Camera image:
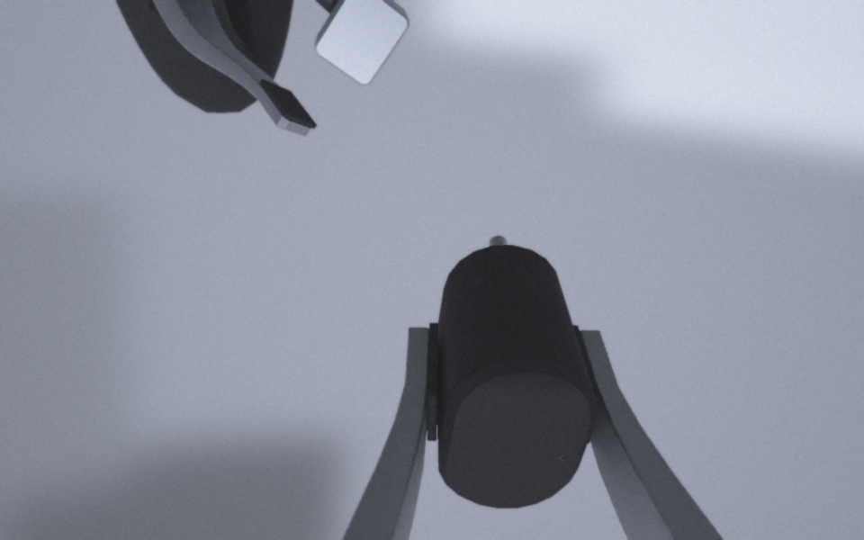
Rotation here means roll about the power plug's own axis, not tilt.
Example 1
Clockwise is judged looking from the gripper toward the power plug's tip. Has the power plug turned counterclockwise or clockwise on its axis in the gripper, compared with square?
Clockwise

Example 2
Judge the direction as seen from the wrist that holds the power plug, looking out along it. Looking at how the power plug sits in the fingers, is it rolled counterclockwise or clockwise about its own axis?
Clockwise

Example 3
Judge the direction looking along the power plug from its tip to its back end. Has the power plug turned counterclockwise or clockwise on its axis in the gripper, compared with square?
Counterclockwise
